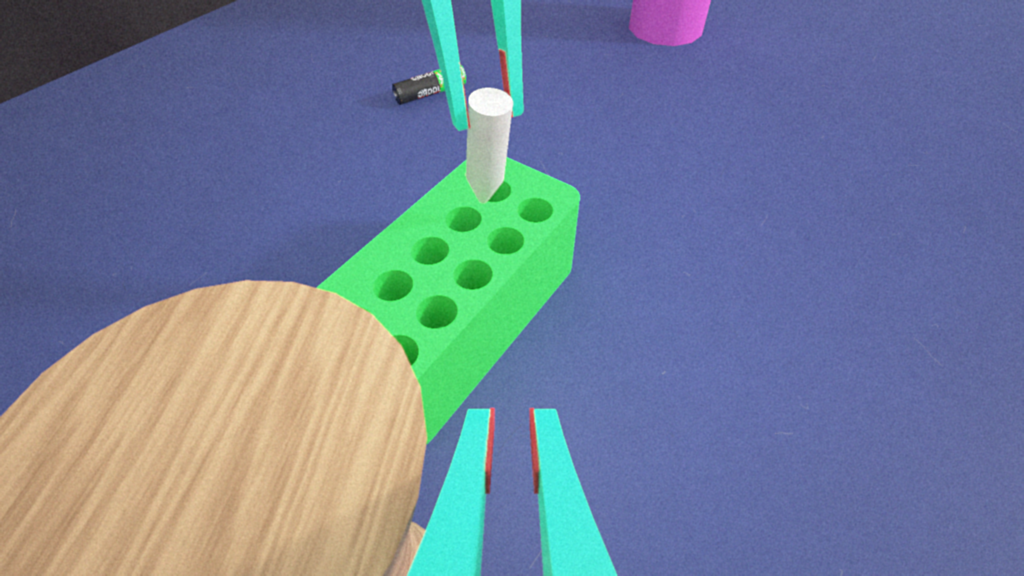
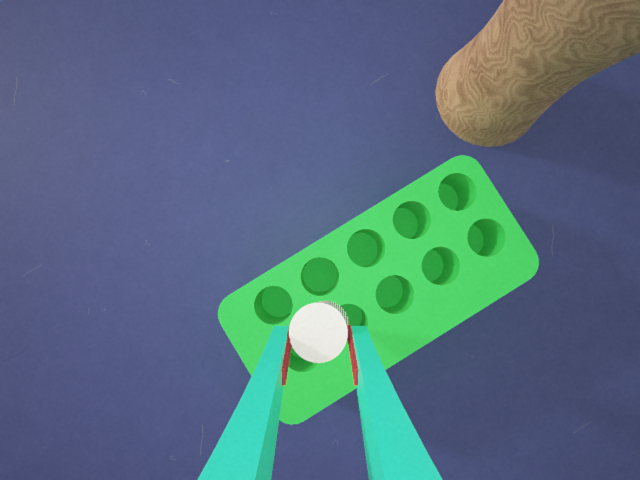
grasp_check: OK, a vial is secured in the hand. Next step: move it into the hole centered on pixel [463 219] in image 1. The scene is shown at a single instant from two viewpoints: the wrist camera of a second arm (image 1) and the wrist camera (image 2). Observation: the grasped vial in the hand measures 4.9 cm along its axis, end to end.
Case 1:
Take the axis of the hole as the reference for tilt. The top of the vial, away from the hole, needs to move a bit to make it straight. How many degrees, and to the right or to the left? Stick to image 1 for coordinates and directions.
6° to the left
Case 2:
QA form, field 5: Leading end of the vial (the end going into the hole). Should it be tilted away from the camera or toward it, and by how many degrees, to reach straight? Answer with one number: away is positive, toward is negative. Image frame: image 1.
-3°
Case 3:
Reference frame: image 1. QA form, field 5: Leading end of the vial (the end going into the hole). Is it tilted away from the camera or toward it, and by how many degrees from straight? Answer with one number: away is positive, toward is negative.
3°
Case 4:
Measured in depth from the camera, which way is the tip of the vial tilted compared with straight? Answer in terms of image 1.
Away from the camera
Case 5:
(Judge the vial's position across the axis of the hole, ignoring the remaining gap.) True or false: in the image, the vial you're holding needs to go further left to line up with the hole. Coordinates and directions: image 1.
True
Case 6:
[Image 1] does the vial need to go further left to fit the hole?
yes
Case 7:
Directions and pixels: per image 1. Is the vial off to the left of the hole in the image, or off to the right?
It's off to the right.
